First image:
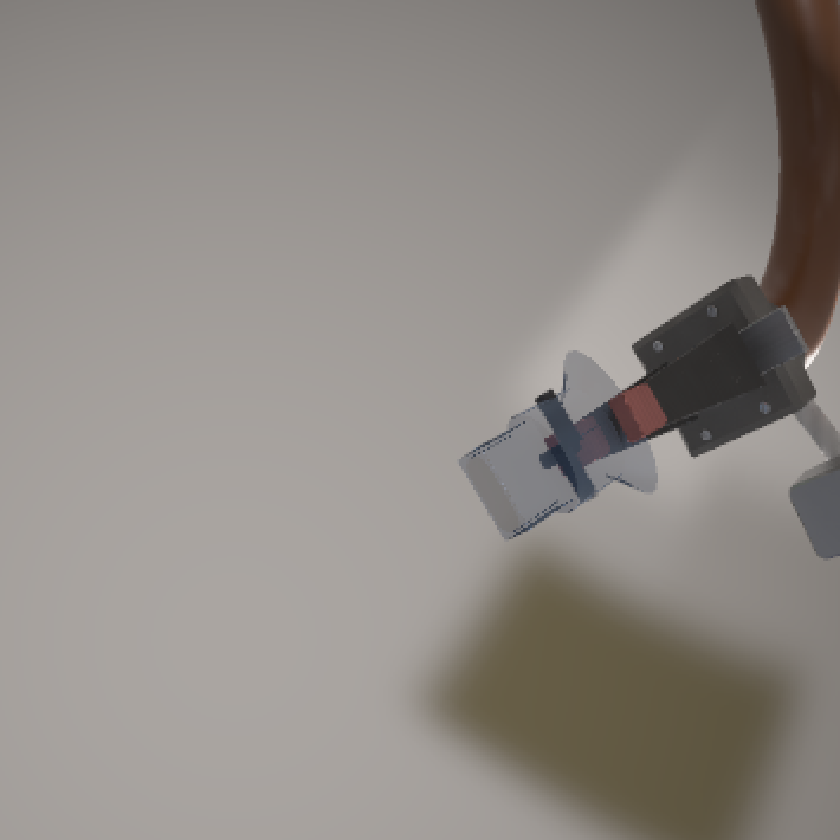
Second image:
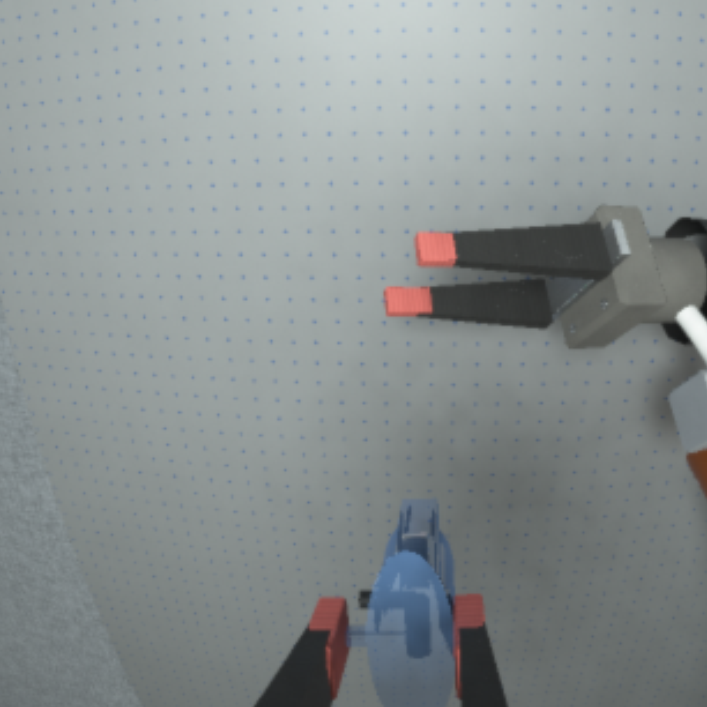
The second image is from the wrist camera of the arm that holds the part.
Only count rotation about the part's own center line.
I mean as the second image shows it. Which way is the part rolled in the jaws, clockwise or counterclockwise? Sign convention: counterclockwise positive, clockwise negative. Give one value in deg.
-1
